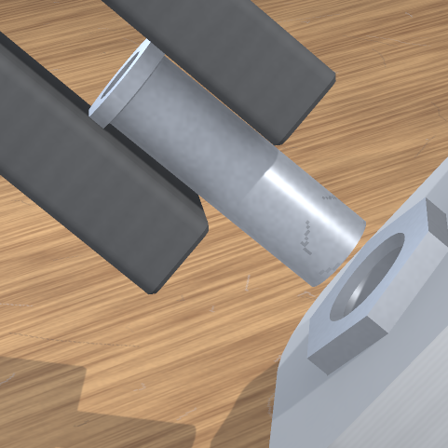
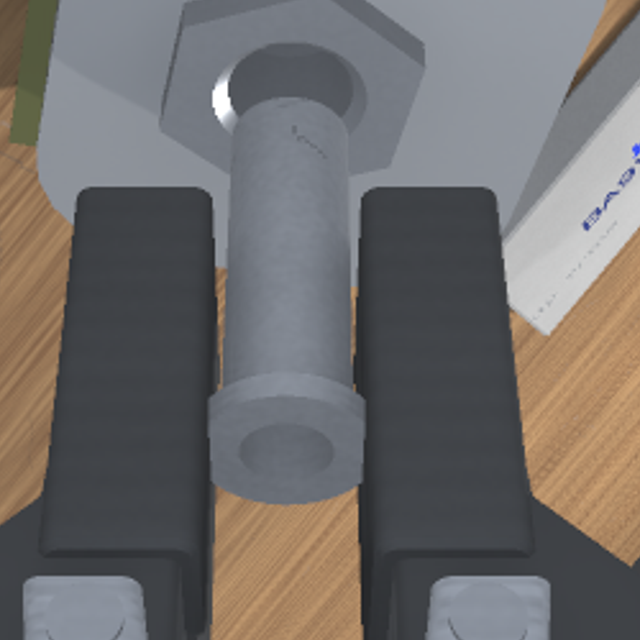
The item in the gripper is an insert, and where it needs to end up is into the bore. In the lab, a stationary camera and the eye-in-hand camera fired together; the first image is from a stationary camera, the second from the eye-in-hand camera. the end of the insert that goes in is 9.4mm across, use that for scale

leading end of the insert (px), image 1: (338, 253)
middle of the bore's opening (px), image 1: (366, 276)
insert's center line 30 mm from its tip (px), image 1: (128, 82)
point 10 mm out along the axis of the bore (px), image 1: (299, 220)
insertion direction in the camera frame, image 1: [0.76, 0.62, 0.19]
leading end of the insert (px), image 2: (290, 140)
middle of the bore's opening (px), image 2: (290, 100)
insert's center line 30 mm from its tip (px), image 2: (286, 438)
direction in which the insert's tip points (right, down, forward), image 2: [0.01, -0.74, 0.67]
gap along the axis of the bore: 4.3 mm
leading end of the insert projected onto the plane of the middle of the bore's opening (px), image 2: (290, 103)
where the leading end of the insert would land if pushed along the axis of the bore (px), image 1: (367, 277)

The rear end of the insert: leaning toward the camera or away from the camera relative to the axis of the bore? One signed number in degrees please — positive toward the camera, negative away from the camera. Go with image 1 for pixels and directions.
0.0

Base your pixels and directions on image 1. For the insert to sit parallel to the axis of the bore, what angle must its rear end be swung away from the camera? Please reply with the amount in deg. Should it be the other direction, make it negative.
0.0

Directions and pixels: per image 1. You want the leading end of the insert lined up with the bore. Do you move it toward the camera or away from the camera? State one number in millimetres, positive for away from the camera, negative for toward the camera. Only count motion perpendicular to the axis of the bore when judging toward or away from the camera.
0.4
